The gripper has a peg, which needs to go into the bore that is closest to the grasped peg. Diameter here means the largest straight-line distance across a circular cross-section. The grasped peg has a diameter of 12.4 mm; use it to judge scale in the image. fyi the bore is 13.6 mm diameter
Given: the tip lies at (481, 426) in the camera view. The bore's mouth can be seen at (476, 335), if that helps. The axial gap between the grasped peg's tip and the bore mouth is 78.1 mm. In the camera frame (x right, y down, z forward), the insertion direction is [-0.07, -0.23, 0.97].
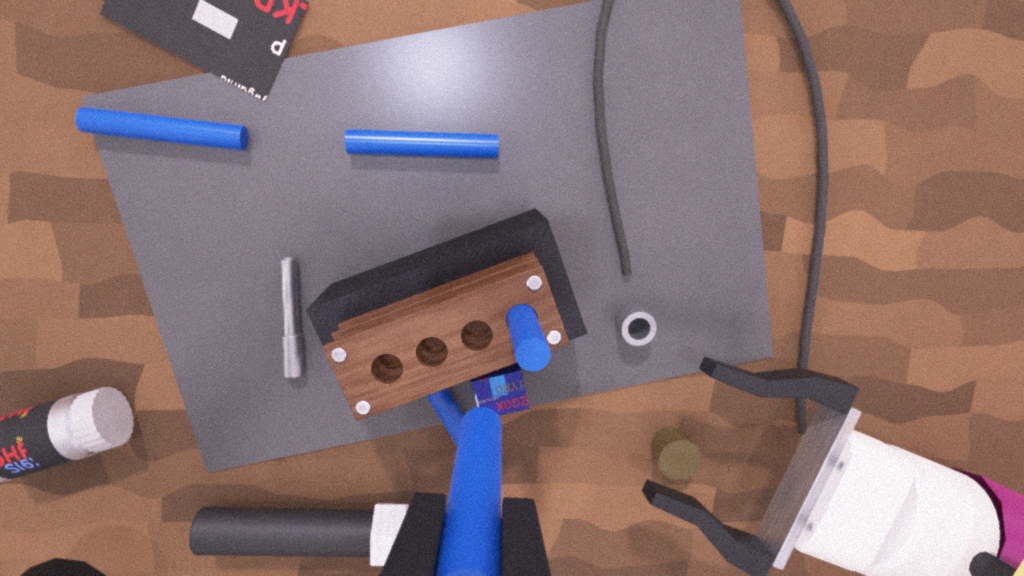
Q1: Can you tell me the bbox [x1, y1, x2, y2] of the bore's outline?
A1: [460, 320, 492, 351]
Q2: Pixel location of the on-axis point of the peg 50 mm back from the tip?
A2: (473, 515)
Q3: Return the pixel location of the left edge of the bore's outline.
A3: (460, 336)
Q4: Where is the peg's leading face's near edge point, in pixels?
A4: (480, 406)
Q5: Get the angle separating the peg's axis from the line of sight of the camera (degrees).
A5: 23°
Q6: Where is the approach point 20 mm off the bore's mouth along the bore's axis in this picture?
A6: (477, 351)
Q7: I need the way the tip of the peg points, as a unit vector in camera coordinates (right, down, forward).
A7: [-0.01, -0.18, 0.98]
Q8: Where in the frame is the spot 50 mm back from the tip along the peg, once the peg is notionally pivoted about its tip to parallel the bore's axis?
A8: (486, 523)
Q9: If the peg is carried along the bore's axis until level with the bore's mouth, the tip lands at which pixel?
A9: (477, 345)
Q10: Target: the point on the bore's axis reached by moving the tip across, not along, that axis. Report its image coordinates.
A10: (481, 413)
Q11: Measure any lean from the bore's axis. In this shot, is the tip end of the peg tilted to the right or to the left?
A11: It's tilted to the right.
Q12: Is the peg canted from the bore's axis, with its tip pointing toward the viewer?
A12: no
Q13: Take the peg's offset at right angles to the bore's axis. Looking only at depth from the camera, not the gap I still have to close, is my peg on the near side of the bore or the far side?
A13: It's on the far side.
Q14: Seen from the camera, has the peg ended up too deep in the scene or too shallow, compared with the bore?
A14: Too deep
